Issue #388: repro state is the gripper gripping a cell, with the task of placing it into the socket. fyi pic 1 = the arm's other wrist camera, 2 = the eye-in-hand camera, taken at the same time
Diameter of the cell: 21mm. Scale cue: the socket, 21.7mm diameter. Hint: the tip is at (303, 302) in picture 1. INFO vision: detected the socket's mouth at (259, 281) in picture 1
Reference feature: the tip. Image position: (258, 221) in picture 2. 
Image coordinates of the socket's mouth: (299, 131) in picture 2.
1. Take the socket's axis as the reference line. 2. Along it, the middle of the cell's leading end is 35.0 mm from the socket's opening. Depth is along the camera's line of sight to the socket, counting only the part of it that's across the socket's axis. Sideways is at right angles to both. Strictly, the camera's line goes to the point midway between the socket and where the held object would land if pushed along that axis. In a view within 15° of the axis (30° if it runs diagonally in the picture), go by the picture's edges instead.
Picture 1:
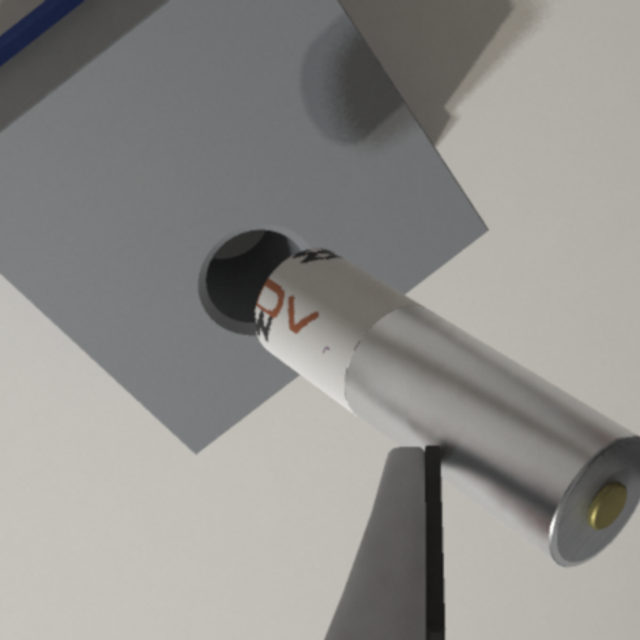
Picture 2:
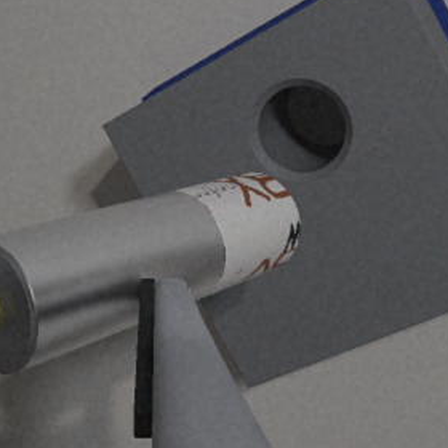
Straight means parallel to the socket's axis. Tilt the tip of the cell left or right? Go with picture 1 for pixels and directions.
Right
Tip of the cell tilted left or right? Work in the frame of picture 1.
Left
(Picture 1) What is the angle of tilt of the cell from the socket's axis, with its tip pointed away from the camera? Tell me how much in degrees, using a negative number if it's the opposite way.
-10
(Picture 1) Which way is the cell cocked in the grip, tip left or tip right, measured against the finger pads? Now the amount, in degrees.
41 deg left
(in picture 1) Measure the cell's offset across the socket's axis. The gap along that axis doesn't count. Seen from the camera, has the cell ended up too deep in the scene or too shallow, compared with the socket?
Too shallow
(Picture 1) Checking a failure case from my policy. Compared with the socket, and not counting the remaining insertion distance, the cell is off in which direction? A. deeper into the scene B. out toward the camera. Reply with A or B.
B
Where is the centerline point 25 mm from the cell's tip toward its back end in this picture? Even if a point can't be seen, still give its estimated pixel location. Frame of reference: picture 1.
(393, 363)
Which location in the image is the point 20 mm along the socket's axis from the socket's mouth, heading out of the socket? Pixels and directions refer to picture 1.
(283, 325)
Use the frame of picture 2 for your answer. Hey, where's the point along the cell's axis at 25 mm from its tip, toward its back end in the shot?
(182, 245)
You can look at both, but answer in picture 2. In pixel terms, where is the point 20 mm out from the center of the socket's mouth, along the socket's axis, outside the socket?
(280, 148)
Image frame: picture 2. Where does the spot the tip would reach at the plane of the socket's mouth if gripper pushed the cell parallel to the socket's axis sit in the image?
(293, 180)
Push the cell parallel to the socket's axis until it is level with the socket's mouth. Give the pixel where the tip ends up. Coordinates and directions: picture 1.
(257, 226)
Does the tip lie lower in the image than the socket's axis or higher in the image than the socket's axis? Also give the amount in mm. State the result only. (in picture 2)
12.4 mm lower
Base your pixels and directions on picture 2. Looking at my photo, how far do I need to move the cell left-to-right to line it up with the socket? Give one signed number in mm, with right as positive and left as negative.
+0.8 mm
